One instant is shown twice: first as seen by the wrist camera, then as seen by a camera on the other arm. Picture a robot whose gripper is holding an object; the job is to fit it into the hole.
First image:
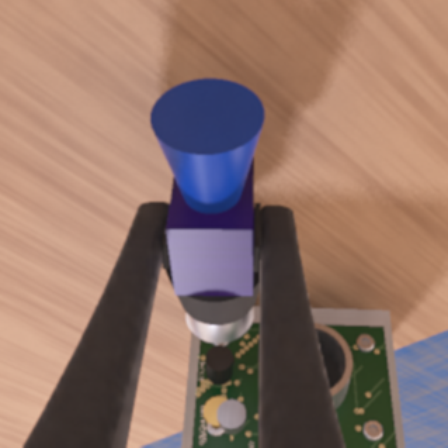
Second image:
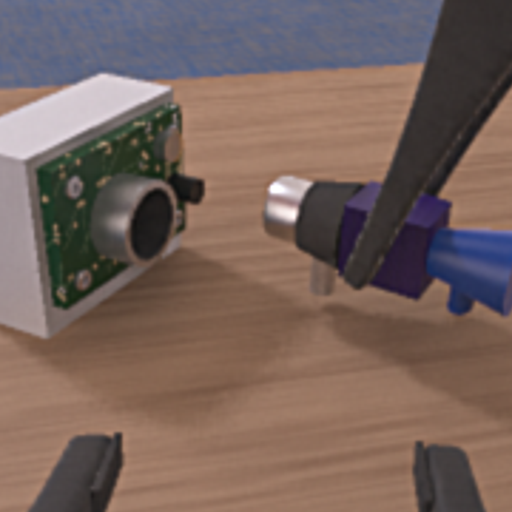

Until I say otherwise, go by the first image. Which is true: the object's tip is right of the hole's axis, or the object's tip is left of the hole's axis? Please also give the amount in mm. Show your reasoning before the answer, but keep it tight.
Tip at (219, 314), hole at (310, 359)
Gap along the axis ≈ 20.7 mm
Pushed straight in, it lands at (220, 359)
Its miss has a component of 90.0 px left
Scale that way ≈ 4.14 px/mm
Offset = 90.0 / 4.14 = 21.7 mm
Answer: left, 21.7 mm
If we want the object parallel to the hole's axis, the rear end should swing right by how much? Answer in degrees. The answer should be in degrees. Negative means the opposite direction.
2
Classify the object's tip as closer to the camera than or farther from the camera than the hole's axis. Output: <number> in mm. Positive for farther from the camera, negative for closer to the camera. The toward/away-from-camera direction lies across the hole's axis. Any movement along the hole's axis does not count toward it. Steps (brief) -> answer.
The first image: tip at (219, 314), hole at (310, 359)
The second image: tip at (277, 206), hole at (152, 224)
Let g be the gap along the axis, d the offset away from the first image's camera, and s the offset to the right in the first image
s ≈ -21.8 mm
In the first image it looks 5.8 mm out along the axis: 0.47 g + 0.88 d + 0.1 s = 5.8
In the second image it looks 27.3 mm out along the axis: 0.84 g + 0.25 d - 0.48 s = 27.3
Solving: g = 20.6 mm, d = -1.9 mm
Answer: -1.9
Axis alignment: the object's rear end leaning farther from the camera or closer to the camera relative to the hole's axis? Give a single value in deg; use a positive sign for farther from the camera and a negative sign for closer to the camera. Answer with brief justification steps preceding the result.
If it were straight, the object would be seen about 31° from end-on
It's seen about 34° from end-on
Its rear end leans 34 - 31 = 3° farther from the camera, so its tip points closer to the camera
Answer: 3
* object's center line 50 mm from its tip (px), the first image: (210, 154)
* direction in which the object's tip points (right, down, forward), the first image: [0.00, 0.75, 0.66]
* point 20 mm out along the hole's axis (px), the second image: (226, 244)
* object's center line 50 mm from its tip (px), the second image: (476, 262)
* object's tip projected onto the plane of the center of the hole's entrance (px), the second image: (203, 188)
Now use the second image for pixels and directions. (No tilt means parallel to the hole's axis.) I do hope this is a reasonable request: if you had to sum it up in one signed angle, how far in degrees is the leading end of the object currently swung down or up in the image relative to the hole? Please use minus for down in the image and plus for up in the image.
+2°
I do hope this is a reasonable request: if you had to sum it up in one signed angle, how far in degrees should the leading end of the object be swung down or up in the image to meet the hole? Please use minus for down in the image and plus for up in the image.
-2°
